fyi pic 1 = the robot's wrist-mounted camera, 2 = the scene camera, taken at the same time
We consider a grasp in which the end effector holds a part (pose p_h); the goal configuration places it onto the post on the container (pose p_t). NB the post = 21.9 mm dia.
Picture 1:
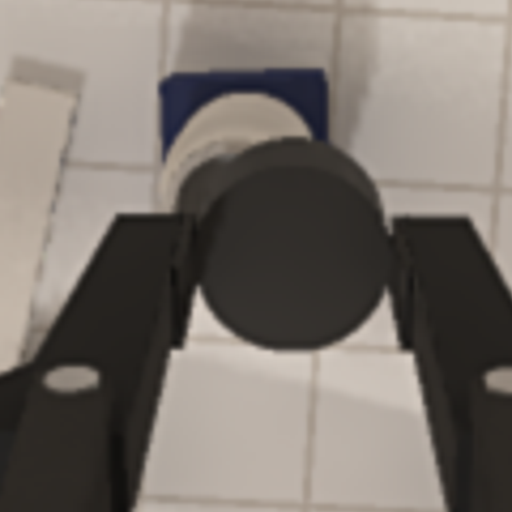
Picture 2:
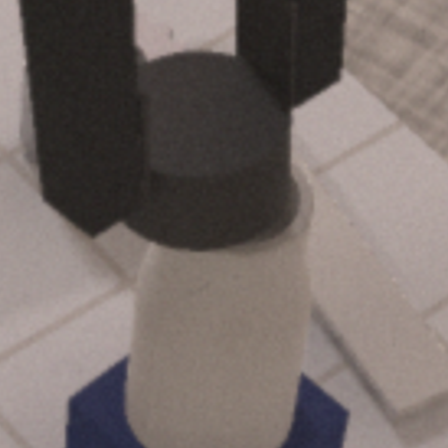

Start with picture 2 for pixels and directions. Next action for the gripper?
Swing the part's rear end 6° to the right and 6° toward the viewer, pivoting on its leading end. Shift the part 5 mm to the right and 6 mm away from the viewer. Then slide it straight on.
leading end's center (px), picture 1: (292, 224)
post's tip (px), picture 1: (235, 214)
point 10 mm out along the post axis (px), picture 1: (232, 227)
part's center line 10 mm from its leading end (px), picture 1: (292, 249)
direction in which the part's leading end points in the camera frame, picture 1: [-0.01, -0.24, 0.97]
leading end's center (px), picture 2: (199, 188)
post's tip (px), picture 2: (237, 195)
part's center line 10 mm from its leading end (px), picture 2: (198, 134)
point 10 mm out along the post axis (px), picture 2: (243, 149)
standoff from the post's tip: 8 mm
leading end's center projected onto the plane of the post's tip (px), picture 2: (194, 223)
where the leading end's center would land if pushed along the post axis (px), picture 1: (292, 214)
